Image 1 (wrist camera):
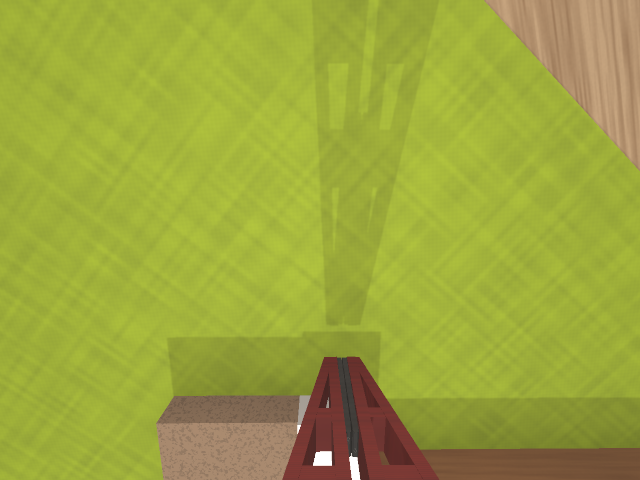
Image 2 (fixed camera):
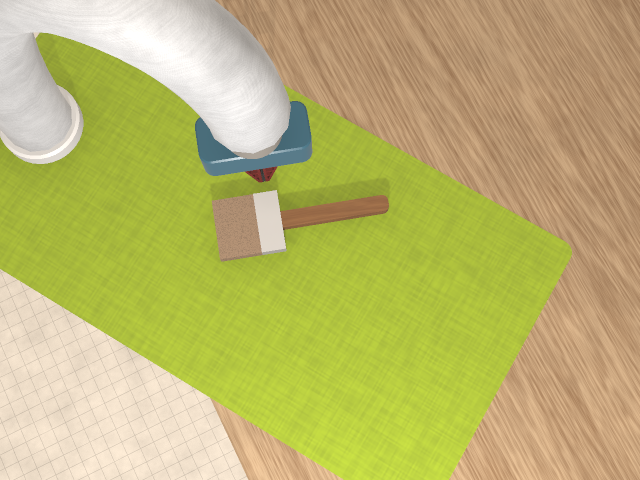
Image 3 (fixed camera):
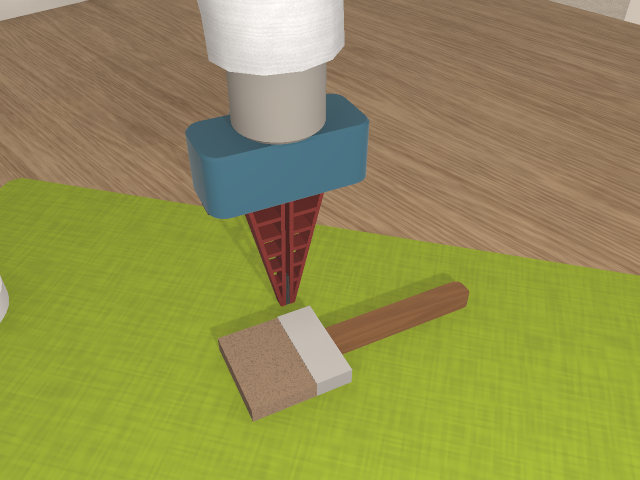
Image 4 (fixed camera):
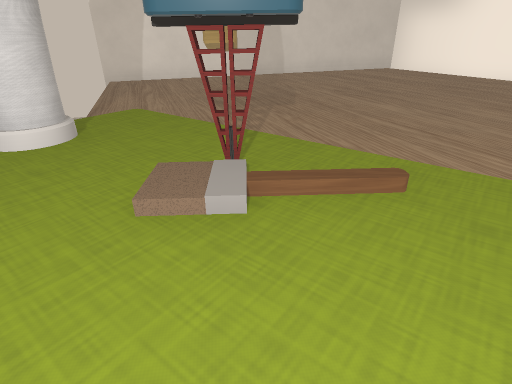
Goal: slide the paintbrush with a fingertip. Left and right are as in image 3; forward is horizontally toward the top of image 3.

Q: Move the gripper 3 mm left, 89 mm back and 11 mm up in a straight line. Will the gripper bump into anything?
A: Yes.
